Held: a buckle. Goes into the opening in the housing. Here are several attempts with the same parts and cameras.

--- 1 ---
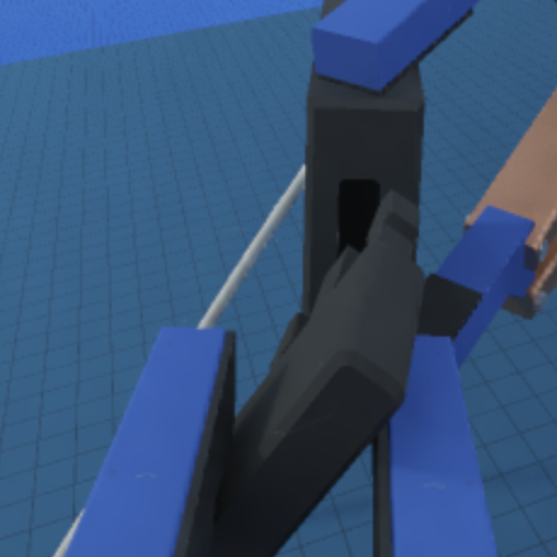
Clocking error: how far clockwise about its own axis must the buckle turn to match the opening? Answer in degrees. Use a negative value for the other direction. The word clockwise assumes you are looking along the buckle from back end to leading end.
-31
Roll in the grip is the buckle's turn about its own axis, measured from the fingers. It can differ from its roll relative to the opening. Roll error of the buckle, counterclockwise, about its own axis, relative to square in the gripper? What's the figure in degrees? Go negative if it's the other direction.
-31
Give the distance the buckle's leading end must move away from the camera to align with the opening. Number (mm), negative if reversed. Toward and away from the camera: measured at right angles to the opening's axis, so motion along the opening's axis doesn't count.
5.2
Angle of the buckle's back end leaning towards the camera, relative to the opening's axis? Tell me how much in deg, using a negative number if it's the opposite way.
0
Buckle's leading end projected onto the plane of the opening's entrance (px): [353, 245]
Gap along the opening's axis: 6.3 mm

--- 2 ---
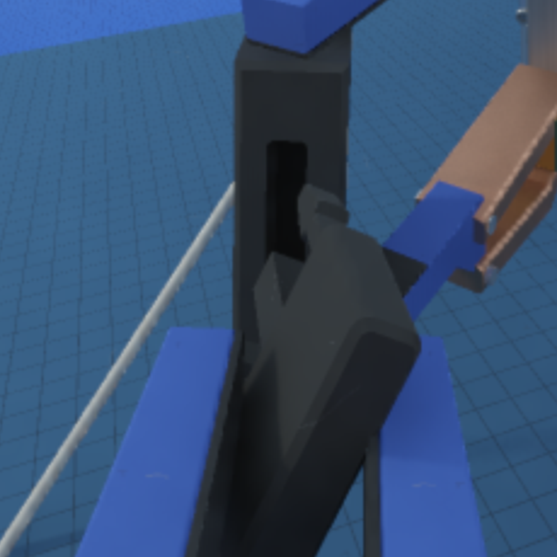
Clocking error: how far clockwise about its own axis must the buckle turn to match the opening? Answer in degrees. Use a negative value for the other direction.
-25
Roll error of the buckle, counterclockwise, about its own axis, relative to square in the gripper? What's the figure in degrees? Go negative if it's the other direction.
-25
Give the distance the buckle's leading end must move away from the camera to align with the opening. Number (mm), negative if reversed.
-0.3
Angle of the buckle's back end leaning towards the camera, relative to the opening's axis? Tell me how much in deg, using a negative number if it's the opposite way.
5
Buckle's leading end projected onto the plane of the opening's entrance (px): [284, 238]
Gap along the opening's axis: 9.8 mm

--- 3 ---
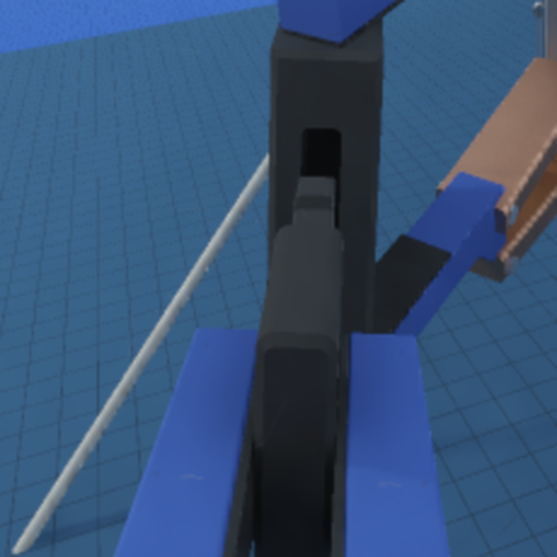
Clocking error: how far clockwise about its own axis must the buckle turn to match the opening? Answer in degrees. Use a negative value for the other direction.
0
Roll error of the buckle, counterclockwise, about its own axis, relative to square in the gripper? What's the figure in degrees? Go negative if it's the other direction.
0
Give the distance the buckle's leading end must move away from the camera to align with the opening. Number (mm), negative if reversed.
0.0
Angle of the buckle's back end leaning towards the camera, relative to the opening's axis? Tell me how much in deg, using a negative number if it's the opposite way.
0
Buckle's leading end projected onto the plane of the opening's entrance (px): [319, 222]
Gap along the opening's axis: 12.2 mm

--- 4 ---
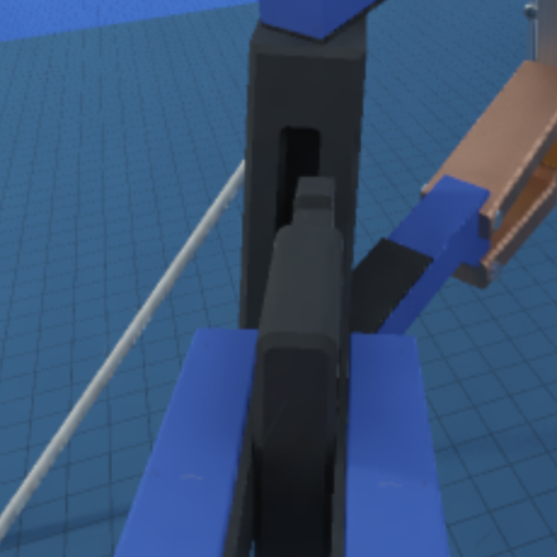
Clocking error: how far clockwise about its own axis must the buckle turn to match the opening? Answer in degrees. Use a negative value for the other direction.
1
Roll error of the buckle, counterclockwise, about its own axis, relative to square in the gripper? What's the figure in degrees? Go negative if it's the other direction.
0
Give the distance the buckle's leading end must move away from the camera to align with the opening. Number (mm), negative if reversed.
-1.8
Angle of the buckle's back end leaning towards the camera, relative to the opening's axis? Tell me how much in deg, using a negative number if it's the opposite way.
0
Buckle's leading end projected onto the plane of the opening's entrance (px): [317, 237]
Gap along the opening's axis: 7.8 mm

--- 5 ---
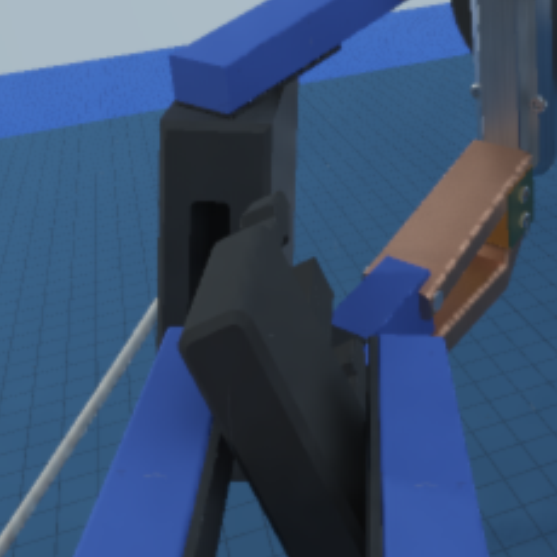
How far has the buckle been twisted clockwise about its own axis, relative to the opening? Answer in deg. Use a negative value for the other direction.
-28
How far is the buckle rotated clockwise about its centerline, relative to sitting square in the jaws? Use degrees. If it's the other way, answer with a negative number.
-28
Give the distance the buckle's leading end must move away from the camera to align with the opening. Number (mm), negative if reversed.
11.5
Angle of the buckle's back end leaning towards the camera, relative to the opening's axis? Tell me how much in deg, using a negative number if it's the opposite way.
0
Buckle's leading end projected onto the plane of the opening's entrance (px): [311, 253]
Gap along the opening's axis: 8.7 mm
